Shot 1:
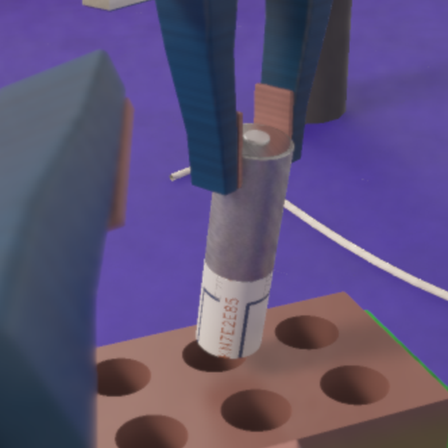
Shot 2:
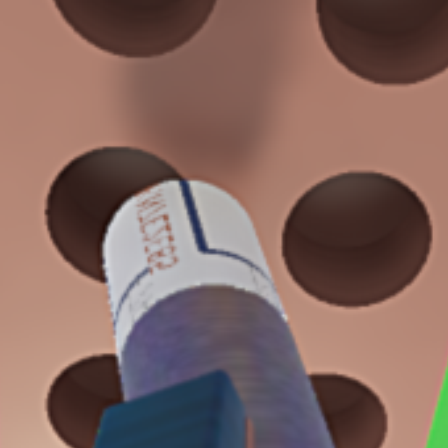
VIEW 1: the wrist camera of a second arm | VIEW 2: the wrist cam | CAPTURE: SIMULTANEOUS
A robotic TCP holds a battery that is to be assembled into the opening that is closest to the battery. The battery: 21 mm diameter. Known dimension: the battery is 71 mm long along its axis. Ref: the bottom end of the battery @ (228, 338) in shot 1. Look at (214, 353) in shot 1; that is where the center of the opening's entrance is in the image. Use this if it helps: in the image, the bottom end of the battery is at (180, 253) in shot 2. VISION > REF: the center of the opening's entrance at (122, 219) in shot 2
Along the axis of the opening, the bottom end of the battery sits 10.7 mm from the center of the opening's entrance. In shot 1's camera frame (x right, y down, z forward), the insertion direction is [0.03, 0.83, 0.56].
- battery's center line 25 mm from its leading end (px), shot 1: (237, 274)
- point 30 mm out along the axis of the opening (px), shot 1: (213, 274)
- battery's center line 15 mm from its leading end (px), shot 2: (194, 305)
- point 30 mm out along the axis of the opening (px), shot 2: (106, 335)
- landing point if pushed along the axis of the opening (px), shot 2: (182, 215)
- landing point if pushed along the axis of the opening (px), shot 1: (228, 366)
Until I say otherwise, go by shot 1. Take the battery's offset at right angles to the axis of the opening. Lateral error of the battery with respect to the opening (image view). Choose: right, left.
Right
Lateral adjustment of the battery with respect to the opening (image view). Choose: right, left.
Left
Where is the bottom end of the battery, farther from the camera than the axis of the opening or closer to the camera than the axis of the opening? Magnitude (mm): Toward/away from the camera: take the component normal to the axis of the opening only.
7.4 mm closer
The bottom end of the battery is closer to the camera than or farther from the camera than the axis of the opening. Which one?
closer
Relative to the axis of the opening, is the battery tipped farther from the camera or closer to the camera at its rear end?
closer
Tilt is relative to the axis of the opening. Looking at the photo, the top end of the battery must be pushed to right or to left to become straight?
left
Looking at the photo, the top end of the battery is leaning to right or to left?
right
